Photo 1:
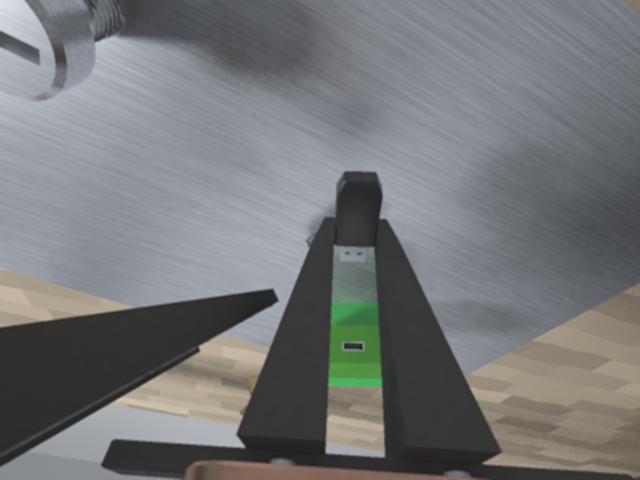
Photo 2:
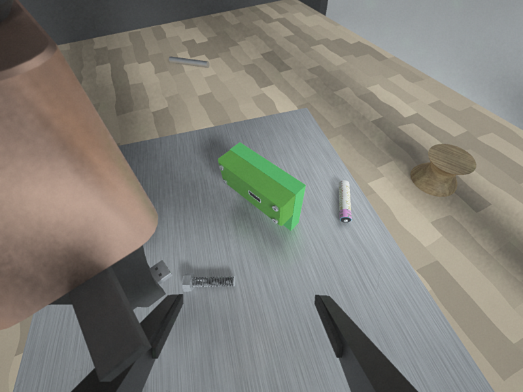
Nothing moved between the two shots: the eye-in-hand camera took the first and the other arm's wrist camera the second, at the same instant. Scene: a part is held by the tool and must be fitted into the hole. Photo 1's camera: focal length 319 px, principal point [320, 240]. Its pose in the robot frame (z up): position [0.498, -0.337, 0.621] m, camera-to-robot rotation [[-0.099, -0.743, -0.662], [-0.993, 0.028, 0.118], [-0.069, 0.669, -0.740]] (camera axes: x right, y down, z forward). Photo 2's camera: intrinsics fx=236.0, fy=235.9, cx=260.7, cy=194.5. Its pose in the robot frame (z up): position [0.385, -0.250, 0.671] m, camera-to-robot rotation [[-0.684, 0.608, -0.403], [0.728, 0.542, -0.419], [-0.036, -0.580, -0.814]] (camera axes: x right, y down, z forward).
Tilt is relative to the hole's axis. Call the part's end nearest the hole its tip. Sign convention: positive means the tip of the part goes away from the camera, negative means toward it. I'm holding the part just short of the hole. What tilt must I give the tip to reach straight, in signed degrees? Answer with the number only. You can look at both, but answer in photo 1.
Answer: -4
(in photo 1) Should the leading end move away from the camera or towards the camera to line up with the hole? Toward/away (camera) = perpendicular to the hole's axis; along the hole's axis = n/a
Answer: away
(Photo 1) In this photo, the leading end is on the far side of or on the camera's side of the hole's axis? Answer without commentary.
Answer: camera's side
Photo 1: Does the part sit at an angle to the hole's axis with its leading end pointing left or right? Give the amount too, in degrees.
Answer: 5° left
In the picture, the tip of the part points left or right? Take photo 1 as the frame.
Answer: left
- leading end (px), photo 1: [352, 258]
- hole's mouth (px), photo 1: [353, 346]
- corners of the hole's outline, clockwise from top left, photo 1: [343, 342], [363, 342], [363, 349], [343, 349]
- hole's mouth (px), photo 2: [254, 196]
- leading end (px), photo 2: [167, 267]
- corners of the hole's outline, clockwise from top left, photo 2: [248, 190], [260, 199], [260, 202], [249, 194]
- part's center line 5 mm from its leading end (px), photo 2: [160, 272]
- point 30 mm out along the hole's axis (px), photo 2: [227, 220]
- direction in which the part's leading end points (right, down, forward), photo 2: [0.75, -0.51, 0.41]
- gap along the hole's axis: 81.0 mm
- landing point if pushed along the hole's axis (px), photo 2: [252, 193]
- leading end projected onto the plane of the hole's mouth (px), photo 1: [356, 349]
